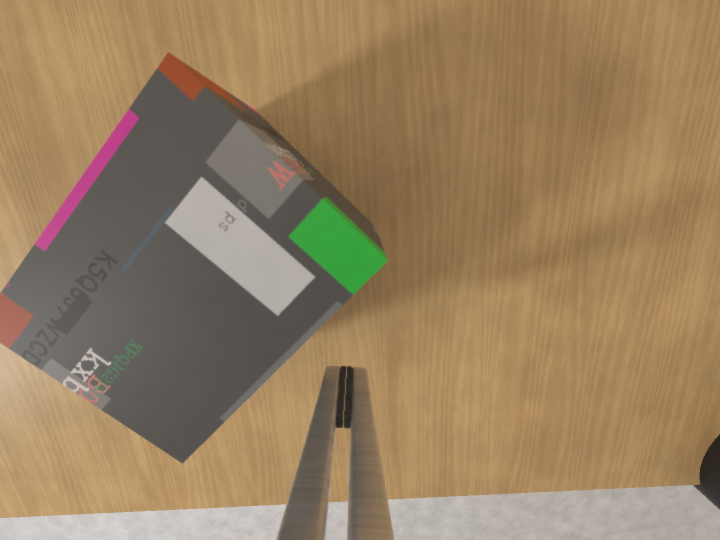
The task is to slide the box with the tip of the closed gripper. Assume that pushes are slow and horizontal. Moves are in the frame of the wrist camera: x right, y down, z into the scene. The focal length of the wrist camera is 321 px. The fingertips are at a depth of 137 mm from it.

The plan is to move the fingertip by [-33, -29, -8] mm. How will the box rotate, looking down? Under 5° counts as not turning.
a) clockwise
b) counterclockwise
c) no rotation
c

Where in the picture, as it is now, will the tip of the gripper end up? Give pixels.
[262, 304]

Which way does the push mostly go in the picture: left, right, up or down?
left

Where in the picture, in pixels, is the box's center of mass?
[223, 265]

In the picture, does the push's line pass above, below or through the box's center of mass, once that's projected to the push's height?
Through it

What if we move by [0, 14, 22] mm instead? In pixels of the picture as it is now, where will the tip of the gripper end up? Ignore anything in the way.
[348, 385]

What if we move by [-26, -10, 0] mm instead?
[286, 347]

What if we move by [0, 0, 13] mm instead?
[347, 362]

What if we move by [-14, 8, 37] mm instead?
[322, 364]

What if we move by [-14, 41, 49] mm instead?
[325, 415]

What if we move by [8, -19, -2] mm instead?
[364, 326]
